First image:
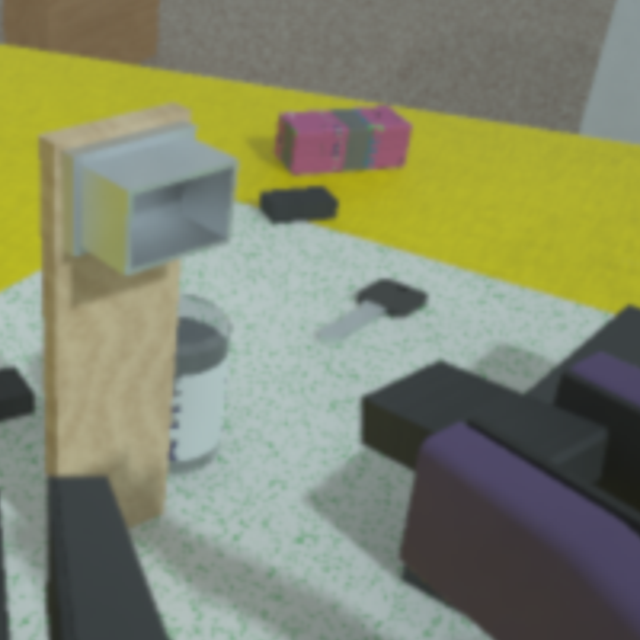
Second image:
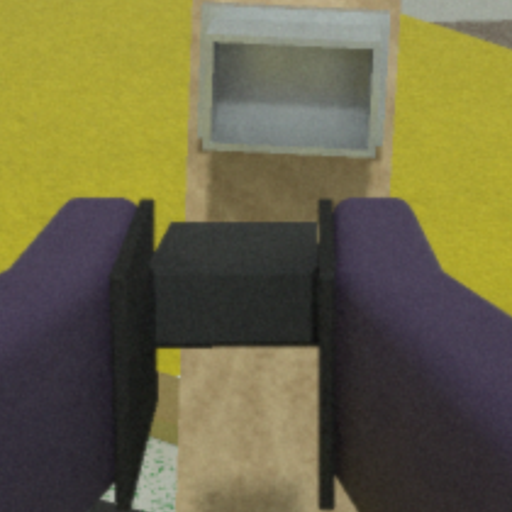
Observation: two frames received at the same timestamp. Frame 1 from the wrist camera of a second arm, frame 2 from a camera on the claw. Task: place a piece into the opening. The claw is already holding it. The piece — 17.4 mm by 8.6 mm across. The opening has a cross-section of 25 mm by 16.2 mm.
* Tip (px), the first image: [395, 398]
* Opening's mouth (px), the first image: [181, 217]
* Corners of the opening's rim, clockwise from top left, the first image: [132, 194], [233, 166], [226, 239], [130, 269]
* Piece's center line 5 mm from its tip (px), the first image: [421, 410]
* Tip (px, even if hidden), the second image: [244, 256]
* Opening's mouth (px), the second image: [291, 96]
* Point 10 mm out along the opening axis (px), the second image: [290, 109]
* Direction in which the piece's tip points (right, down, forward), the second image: [-0.01, -0.08, 1.00]
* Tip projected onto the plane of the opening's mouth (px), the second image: [261, 138]
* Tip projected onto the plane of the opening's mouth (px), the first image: [162, 254]
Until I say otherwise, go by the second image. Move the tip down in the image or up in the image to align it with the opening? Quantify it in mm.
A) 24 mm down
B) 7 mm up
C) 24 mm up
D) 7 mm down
B
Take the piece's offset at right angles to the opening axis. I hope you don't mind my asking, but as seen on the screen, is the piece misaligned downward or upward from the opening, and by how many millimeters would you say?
Downward, 7 mm
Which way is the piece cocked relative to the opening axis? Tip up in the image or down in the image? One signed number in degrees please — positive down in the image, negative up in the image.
7
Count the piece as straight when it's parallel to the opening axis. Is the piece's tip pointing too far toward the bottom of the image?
Yes
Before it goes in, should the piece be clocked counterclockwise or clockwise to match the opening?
clockwise
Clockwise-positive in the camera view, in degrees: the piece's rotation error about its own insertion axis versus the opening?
-3°
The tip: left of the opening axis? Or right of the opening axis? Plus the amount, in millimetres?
Left, 5 mm
